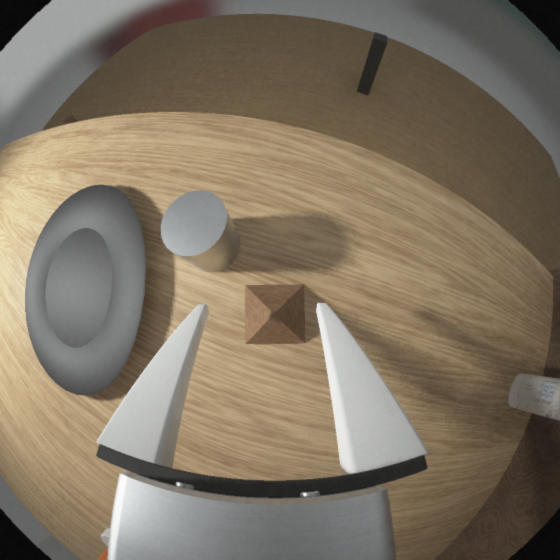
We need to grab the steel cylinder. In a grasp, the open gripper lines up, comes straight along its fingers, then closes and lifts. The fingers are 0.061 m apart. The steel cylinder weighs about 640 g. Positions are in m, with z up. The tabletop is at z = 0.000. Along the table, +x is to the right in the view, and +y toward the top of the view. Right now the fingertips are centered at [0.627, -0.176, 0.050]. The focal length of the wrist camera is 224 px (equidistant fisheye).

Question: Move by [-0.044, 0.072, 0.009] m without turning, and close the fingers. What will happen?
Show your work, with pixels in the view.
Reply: Open fingertips: [151, 195] and [239, 184]
Their height above the table: 0.059 m
Way in: clear.
Between the pads: nothing. They close 0.008 m to the side of it.
Answer: The fingers miss it, and close on air.
